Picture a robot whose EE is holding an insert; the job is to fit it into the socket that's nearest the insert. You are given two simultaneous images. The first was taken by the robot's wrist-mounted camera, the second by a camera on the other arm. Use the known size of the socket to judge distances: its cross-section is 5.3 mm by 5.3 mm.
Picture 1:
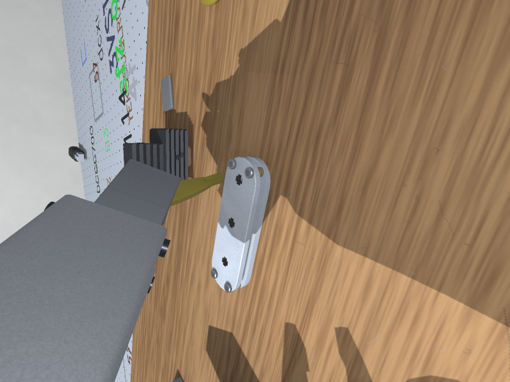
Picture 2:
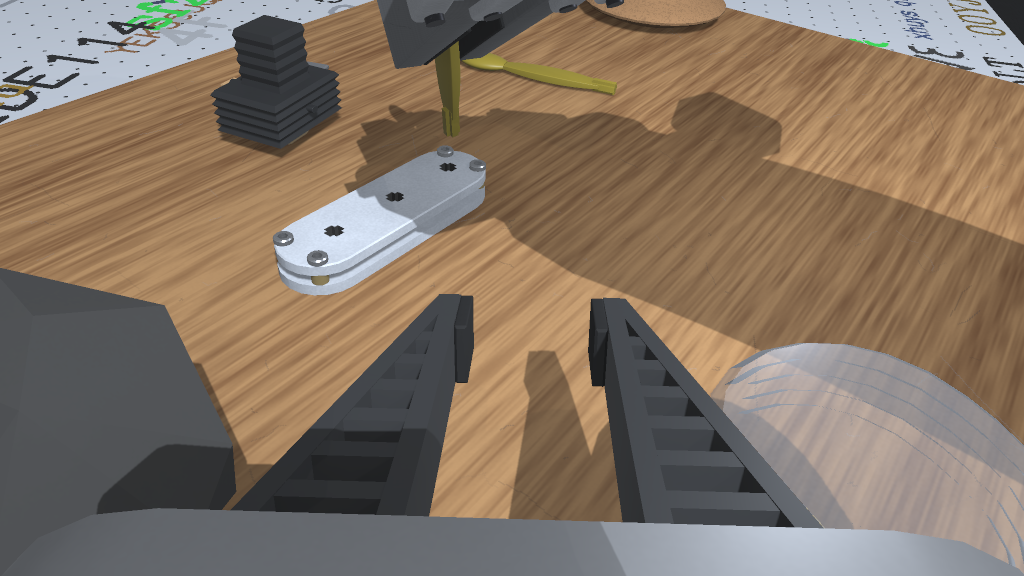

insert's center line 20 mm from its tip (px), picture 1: (185, 189)
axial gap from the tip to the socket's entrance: 11.8 mm
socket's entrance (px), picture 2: (448, 167)
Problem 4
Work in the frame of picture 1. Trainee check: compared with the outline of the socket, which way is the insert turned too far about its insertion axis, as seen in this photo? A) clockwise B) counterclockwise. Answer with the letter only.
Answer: A
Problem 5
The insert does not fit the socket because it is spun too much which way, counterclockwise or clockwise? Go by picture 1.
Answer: clockwise
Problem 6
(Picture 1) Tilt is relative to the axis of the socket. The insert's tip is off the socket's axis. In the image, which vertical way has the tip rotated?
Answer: Up
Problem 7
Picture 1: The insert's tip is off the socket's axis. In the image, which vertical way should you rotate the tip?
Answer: Down
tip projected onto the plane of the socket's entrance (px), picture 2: (451, 164)
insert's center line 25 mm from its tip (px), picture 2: (447, 65)
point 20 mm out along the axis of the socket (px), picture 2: (447, 111)
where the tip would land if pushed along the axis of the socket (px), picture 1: (239, 176)
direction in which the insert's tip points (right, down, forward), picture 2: [-0.01, 0.63, 0.77]
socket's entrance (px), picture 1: (239, 179)
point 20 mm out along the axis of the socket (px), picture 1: (206, 182)
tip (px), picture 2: (451, 132)
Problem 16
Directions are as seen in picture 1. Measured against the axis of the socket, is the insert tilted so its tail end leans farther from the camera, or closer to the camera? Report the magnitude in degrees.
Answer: closer, 1°
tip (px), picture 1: (220, 177)
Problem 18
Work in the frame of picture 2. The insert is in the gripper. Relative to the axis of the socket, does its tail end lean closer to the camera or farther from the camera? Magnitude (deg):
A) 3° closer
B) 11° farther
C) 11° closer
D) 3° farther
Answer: C
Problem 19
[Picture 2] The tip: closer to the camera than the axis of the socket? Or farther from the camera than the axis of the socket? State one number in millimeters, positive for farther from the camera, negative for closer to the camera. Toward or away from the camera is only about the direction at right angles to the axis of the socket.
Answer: +1.5
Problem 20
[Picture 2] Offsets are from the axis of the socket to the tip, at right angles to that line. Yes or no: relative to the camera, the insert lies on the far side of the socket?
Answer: Yes
